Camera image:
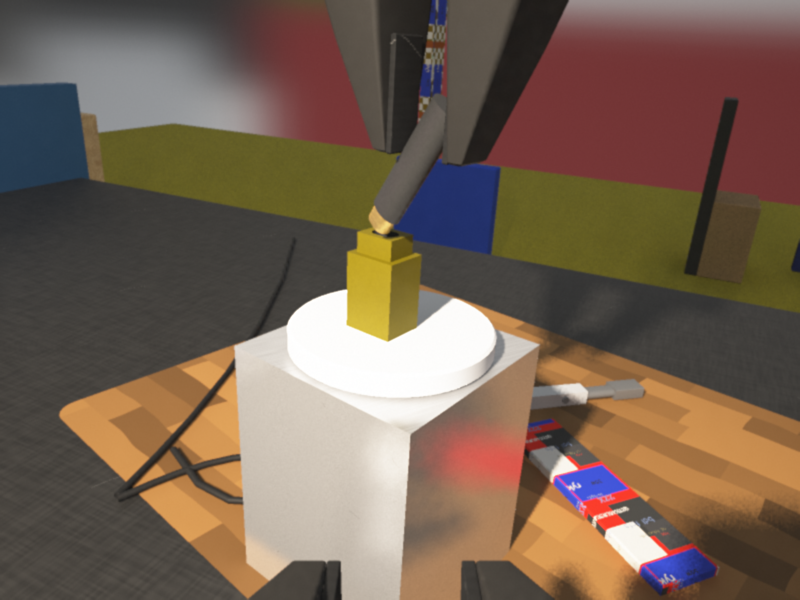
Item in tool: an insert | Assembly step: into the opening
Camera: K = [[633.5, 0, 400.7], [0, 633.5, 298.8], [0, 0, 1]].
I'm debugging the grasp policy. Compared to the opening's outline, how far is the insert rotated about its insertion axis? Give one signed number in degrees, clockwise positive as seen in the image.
17°

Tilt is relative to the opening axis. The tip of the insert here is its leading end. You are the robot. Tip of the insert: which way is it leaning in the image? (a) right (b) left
b

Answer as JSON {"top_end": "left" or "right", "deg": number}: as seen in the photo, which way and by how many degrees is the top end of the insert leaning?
{"top_end": "right", "deg": 24}

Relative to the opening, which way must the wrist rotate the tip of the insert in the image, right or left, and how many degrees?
Right, 24 degrees

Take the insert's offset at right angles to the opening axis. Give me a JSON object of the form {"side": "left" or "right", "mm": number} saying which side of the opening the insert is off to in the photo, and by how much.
{"side": "left", "mm": 2}

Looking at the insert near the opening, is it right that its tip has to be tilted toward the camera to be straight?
Yes

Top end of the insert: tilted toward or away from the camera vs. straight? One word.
toward

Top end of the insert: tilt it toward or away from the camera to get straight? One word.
away

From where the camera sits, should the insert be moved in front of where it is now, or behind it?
behind

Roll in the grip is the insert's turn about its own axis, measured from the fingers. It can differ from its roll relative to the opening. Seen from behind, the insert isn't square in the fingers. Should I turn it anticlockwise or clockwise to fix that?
anticlockwise

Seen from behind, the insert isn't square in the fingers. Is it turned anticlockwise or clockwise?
clockwise
